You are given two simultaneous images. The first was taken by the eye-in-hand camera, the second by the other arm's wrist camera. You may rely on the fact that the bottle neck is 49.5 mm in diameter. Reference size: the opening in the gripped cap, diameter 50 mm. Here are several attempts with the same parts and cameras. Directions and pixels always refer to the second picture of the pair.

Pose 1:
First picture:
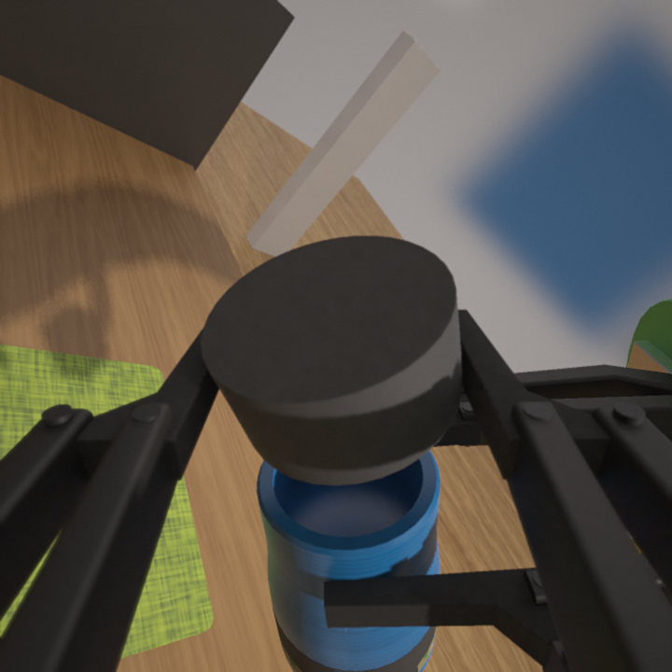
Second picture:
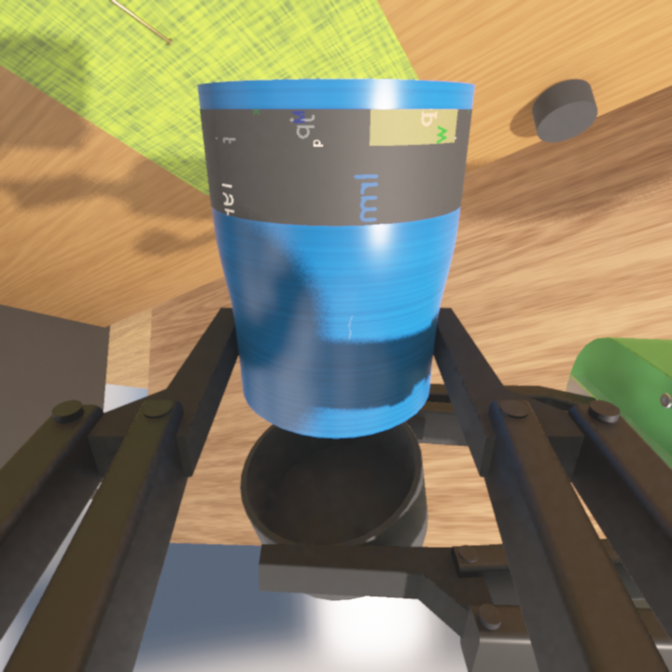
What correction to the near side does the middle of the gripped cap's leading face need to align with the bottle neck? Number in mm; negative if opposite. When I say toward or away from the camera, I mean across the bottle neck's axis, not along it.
-1.9
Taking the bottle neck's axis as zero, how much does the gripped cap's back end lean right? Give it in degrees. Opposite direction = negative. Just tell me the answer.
+10.3

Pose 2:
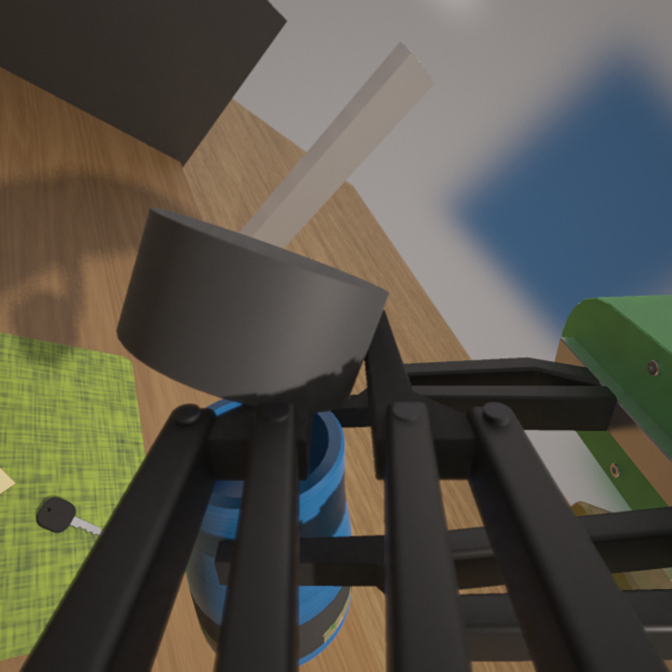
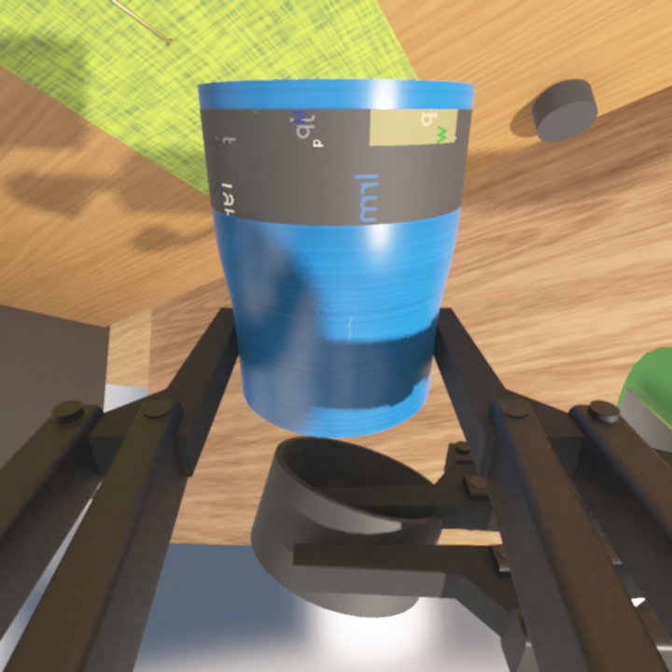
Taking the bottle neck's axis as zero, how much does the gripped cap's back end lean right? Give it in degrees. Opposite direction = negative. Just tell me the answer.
-16.2

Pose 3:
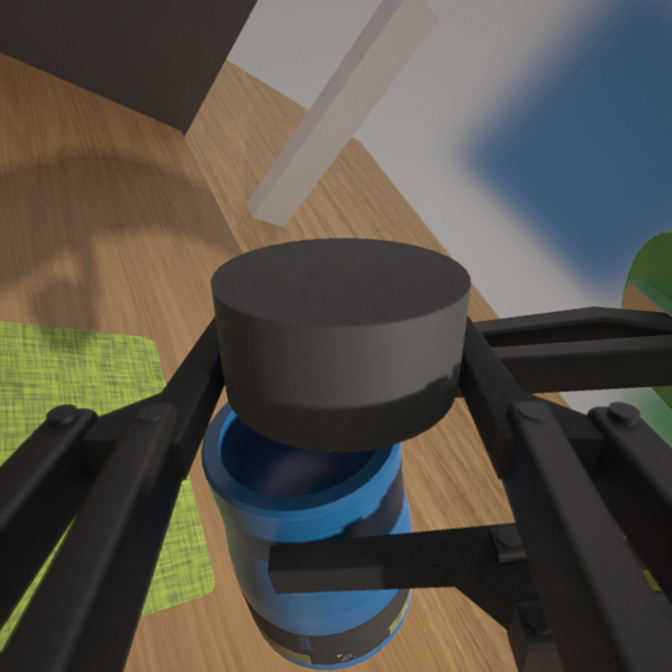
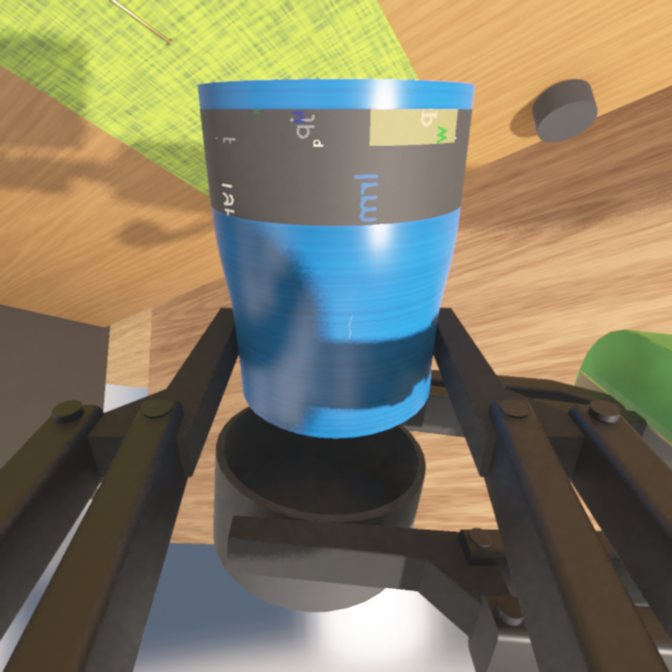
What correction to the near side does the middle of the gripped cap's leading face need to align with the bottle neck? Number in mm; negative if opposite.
-11.3
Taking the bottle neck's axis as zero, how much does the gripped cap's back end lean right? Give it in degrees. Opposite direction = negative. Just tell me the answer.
-6.9

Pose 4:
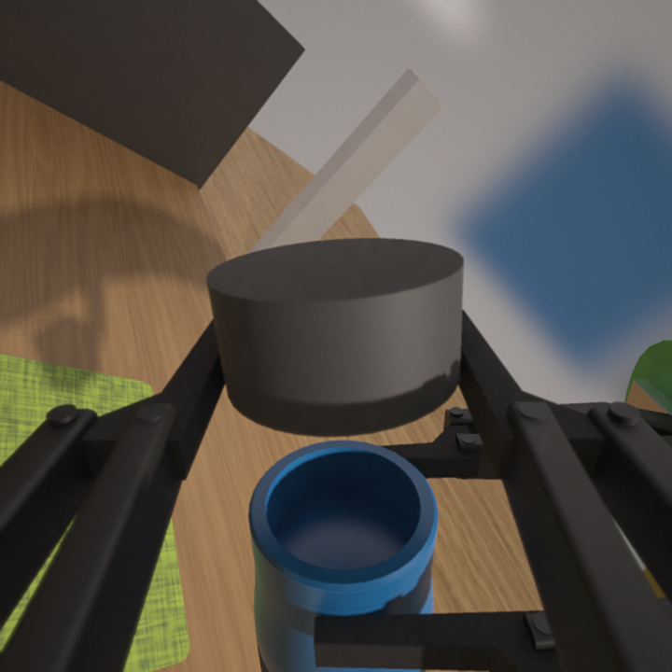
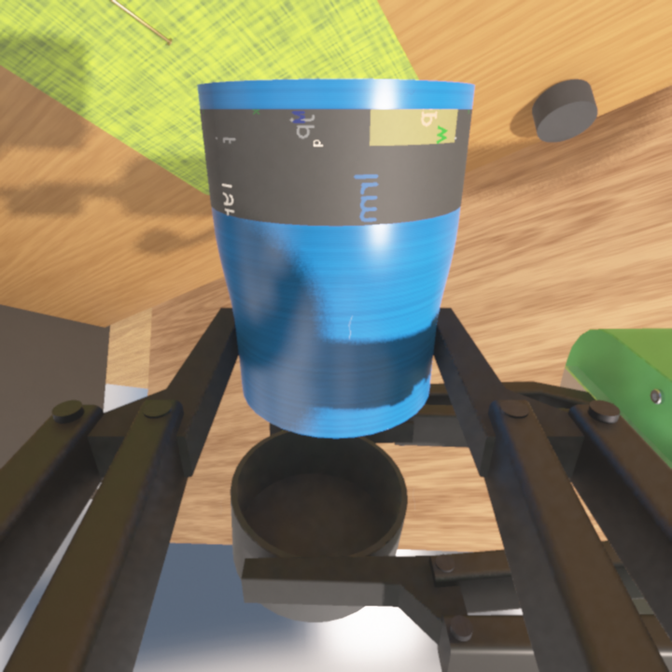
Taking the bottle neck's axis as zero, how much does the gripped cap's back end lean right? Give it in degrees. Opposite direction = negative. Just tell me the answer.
-4.8
